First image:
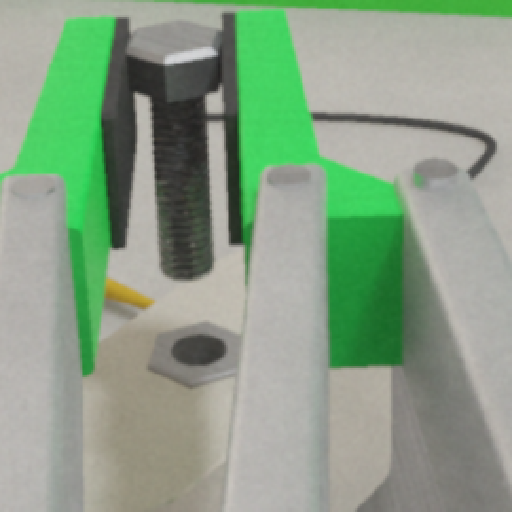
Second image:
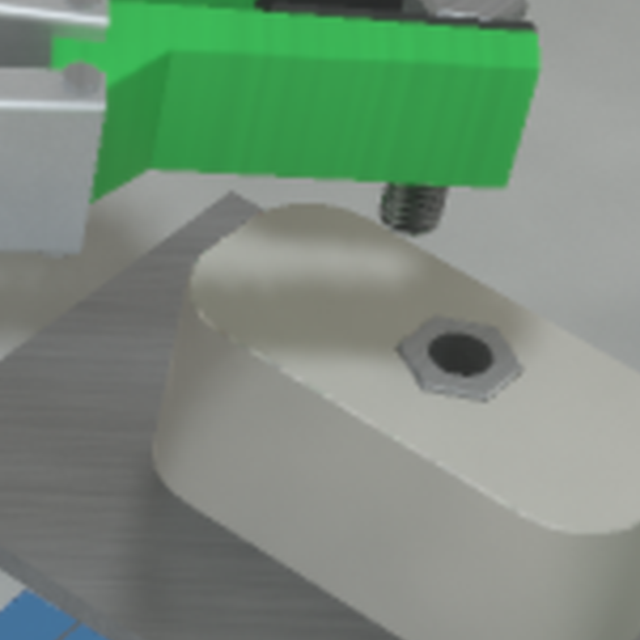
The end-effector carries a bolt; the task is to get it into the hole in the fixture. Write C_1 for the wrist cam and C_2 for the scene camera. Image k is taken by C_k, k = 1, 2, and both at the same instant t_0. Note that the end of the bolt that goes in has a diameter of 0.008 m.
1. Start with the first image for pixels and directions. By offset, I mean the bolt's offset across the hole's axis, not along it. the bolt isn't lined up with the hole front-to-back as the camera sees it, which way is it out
forward, toward the camera
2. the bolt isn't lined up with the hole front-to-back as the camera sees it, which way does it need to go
back, away from the camera
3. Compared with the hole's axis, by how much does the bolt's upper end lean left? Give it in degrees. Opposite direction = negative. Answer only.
0
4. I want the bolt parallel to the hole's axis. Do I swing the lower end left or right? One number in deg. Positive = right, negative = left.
0
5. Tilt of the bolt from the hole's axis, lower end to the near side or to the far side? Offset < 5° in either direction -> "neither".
neither
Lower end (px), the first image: (187, 268)
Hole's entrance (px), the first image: (198, 350)
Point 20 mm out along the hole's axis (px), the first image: (192, 236)
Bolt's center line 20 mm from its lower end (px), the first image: (179, 141)
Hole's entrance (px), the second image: (460, 354)
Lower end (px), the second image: (408, 218)
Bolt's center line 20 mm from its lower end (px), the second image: (442, 91)
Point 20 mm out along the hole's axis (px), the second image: (495, 237)
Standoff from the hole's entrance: 21.5 mm
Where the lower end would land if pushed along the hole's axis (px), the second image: (375, 344)
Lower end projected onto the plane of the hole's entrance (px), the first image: (194, 394)
